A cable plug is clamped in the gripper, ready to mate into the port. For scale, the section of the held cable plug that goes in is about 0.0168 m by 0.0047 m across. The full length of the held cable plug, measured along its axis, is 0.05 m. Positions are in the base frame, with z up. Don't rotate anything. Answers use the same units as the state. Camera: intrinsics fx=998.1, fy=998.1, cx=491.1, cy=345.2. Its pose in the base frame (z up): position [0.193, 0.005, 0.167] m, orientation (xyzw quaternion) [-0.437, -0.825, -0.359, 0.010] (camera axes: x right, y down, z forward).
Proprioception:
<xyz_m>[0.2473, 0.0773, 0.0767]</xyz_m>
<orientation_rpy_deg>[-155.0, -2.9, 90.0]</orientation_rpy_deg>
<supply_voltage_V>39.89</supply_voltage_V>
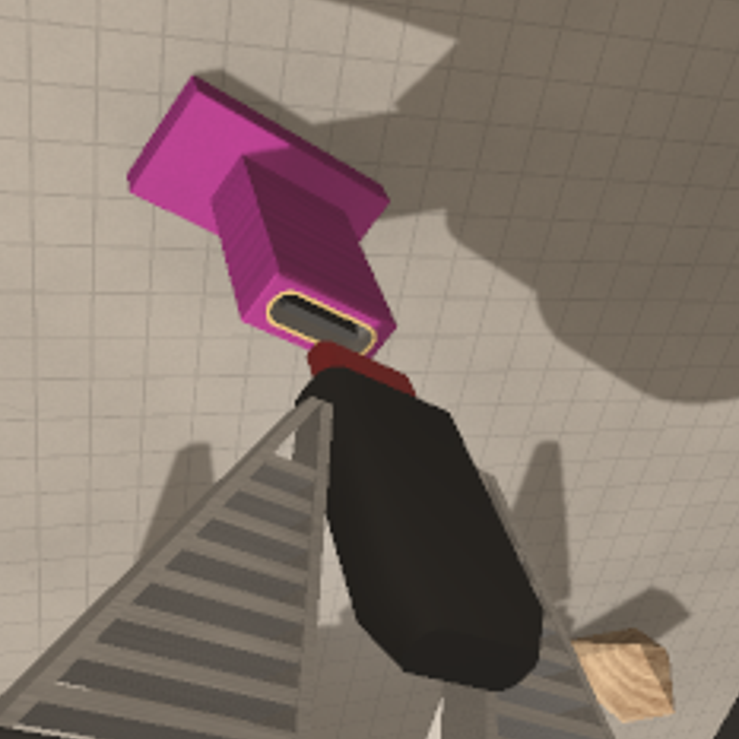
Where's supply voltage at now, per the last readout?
39.89 V

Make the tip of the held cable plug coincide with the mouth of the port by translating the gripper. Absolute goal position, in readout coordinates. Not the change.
[0.2504, 0.0768, 0.0623]
